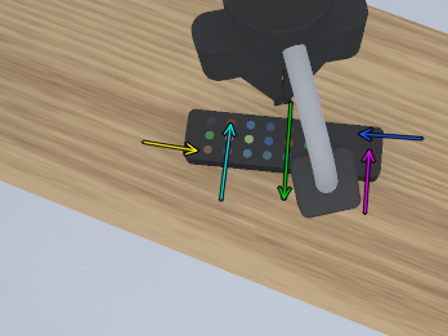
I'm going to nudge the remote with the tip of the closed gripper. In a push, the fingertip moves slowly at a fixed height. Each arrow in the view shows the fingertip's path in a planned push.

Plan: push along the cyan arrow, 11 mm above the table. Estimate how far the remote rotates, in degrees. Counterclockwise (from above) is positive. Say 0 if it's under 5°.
-24
